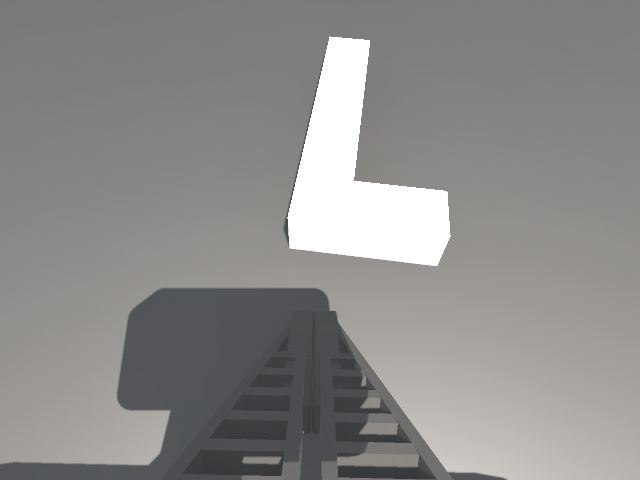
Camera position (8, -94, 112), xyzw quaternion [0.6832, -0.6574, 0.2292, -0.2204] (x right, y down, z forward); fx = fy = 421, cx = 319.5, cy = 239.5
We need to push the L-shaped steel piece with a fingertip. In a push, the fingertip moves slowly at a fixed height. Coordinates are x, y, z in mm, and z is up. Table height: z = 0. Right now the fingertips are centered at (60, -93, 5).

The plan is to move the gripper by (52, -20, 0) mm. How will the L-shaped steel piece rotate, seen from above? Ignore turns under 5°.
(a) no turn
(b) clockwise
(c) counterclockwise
c

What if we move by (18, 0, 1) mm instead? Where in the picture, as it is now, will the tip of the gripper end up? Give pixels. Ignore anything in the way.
(316, 266)

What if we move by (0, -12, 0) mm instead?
(358, 323)
